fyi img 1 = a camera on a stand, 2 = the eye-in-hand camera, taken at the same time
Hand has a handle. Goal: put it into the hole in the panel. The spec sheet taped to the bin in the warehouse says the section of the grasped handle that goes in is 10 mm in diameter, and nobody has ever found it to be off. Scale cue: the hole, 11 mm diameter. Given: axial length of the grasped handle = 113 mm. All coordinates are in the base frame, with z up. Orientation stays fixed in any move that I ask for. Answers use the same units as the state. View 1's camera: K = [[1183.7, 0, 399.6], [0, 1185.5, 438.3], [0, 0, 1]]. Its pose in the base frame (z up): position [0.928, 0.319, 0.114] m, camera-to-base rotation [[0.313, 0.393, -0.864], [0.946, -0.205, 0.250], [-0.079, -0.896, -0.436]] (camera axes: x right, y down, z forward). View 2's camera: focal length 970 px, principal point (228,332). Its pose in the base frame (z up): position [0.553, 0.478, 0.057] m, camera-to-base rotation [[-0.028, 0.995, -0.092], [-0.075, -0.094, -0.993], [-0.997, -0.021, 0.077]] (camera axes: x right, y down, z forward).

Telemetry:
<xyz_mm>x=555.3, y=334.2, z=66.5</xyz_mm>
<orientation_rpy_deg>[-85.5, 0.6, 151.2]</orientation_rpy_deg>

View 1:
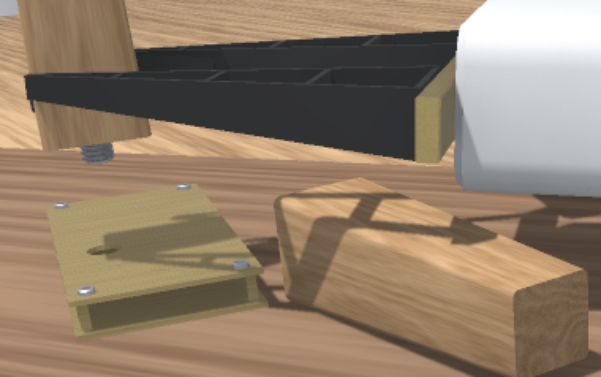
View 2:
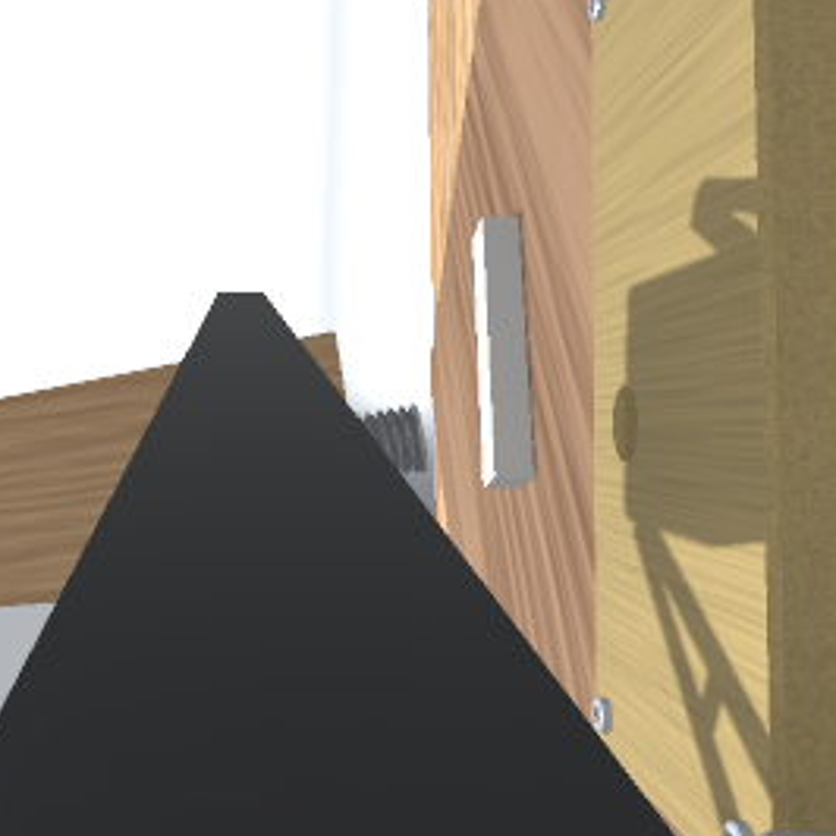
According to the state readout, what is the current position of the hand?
x=555.3, y=334.2, z=66.5
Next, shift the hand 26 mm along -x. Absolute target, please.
x=529.3, y=334.2, z=66.5
